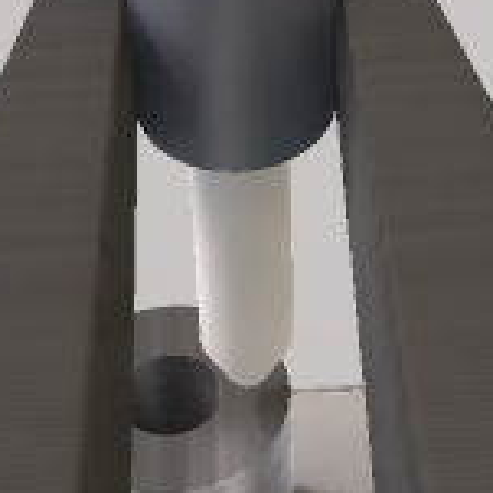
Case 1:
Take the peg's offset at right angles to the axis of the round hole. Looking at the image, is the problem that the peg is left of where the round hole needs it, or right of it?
It's right of it.

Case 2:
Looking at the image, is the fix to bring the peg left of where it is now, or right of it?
The fix is to bring it left.

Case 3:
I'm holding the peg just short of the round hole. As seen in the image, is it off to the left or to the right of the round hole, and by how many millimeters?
To the right, 4.9 mm

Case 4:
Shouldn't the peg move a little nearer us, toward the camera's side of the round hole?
No

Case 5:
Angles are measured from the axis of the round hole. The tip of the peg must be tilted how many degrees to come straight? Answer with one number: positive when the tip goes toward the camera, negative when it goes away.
+3°

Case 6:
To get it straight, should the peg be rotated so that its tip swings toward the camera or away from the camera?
Toward the camera
